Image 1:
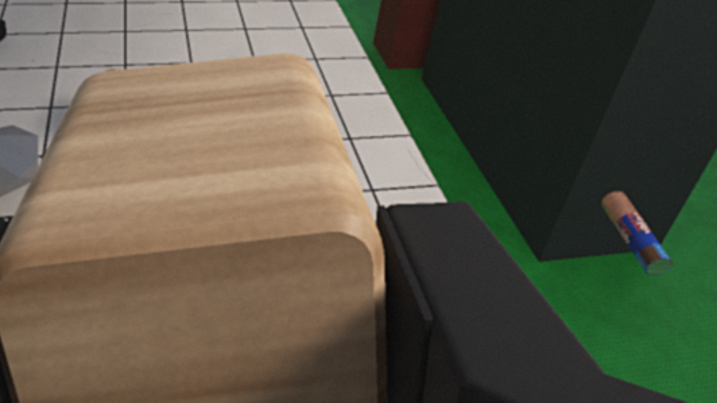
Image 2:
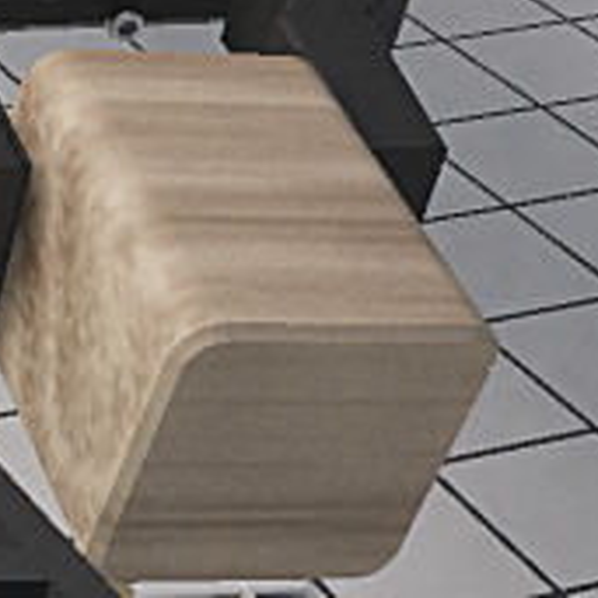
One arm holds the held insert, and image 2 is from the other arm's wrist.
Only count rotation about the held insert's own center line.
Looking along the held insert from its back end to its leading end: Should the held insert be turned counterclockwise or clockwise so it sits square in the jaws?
Clockwise
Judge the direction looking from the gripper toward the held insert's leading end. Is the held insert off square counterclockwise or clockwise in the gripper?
Counterclockwise
